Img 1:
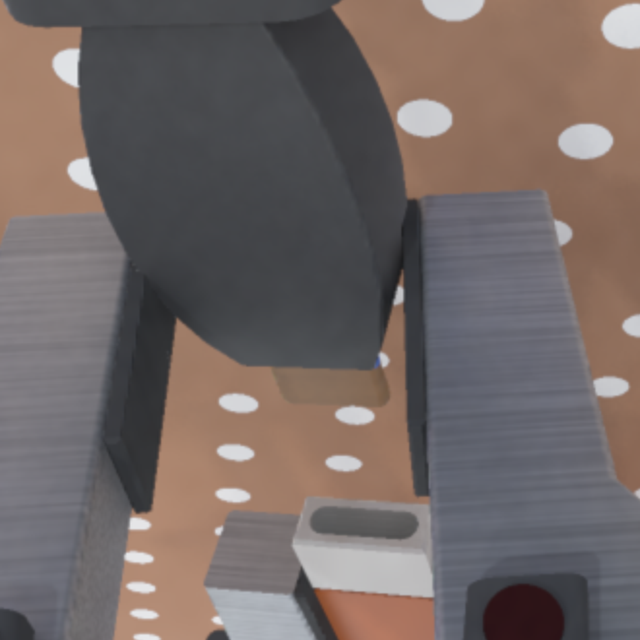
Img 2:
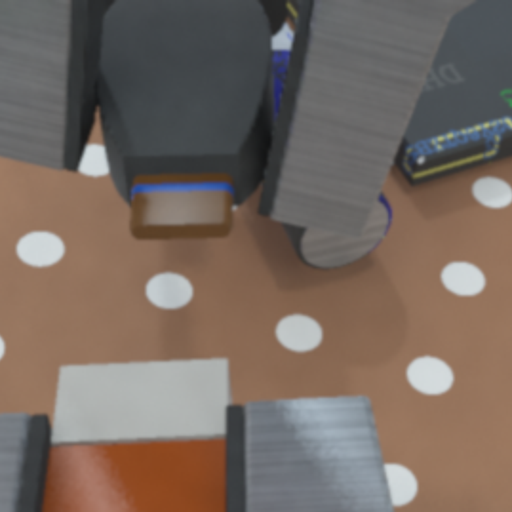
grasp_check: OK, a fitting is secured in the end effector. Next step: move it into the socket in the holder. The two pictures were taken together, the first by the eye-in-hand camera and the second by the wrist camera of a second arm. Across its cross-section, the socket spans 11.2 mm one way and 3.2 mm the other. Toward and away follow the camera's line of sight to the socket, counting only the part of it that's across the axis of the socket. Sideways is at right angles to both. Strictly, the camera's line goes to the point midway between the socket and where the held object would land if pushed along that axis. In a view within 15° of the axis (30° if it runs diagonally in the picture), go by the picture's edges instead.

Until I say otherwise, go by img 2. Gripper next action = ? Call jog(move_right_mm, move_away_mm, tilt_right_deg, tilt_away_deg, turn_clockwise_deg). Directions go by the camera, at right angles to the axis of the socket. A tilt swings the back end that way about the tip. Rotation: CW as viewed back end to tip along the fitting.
jog(-2.2, 0.3, 0, 0, 1)
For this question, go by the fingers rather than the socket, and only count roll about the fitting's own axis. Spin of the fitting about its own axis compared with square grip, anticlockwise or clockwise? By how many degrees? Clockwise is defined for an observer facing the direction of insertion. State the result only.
Clockwise, 12°
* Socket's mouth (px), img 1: (363, 522)
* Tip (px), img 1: (337, 397)
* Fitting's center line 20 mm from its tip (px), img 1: (276, 234)
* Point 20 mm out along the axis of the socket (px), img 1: (314, 399)
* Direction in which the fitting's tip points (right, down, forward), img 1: [0.14, 0.67, 0.73]
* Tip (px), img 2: (180, 231)
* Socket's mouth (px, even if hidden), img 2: (148, 383)
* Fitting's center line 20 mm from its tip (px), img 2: (186, 113)
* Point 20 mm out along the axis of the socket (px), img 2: (157, 235)
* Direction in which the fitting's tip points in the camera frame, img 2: [0.06, 0.77, -0.64]
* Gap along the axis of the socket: 20.5 mm
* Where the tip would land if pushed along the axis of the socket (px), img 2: (175, 382)
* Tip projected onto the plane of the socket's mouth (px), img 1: (385, 524)
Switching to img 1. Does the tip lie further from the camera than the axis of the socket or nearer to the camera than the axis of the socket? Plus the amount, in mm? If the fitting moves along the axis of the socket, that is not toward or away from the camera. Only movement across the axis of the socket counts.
Nearer, 1.1 mm
